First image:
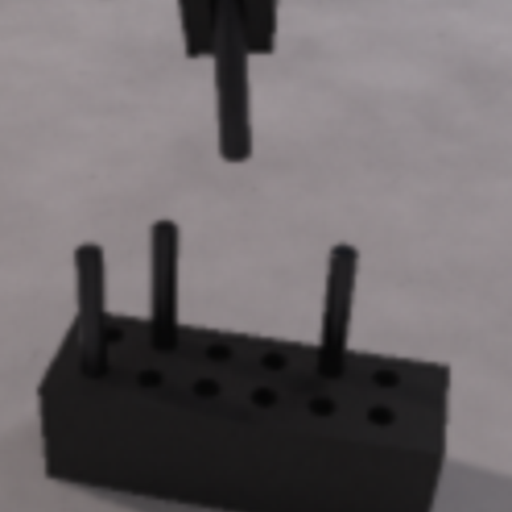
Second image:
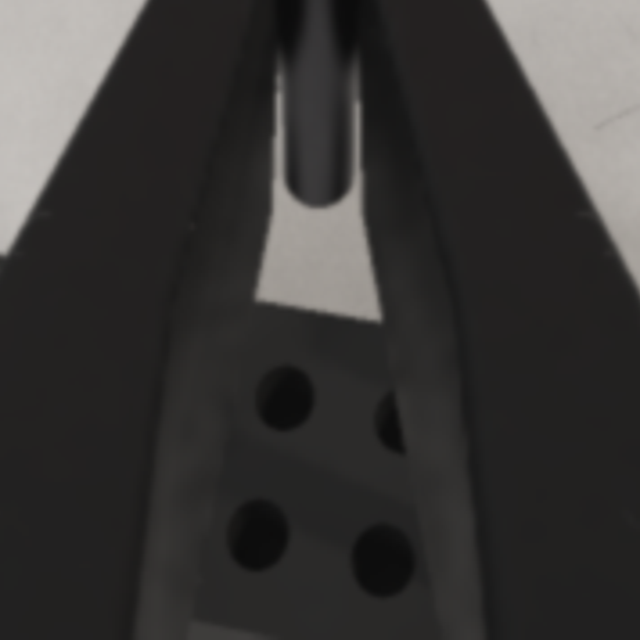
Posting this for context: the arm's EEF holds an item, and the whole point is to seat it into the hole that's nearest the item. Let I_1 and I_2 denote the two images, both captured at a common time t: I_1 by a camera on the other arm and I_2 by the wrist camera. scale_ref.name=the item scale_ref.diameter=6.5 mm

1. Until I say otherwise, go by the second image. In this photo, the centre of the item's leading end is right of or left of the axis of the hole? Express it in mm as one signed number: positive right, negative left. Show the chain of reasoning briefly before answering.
Tip at (319, 175), hole at (404, 420)
Gap along the axis ≈ 59.9 mm
Pushed straight in, it lands at (365, 421)
Its miss has a component of 39.0 px left
Scale that way ≈ 9.07 px/mm
Offset = 39.0 / 9.07 = 4.3 mm
Final answer: -4.3

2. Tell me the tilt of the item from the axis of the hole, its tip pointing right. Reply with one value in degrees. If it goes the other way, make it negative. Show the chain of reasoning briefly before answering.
Tip at (319, 175)
20 mm back along its center line: (318, 64)
If it were straight, that would be at (298, 65)
The difference has a component of 19.9 px right
At about 12.19 px/mm, that's 19.9 / 12.19 = 1.6 mm
Its top leans asin(1.6 / 20) = 5° that way, so its tip points left
Final answer: -5

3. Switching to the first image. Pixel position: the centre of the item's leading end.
(236, 156)

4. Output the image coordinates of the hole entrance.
(206, 387)

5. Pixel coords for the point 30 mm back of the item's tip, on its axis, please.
(228, 14)

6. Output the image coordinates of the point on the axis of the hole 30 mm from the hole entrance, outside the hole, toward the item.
(210, 280)

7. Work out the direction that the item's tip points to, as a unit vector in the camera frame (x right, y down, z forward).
[0.09, 0.81, 0.58]

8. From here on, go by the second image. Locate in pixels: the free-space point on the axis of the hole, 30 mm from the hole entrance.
(388, 310)

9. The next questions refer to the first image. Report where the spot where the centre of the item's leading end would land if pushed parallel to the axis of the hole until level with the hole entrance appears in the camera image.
(225, 388)
